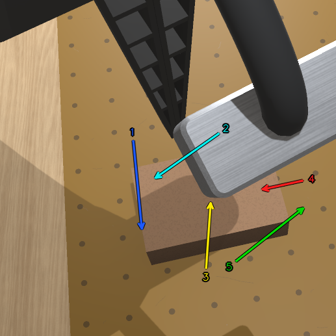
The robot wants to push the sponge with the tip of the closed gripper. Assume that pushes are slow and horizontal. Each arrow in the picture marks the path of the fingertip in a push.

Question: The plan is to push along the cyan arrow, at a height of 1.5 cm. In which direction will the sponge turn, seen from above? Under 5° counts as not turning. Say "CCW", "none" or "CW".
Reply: CCW
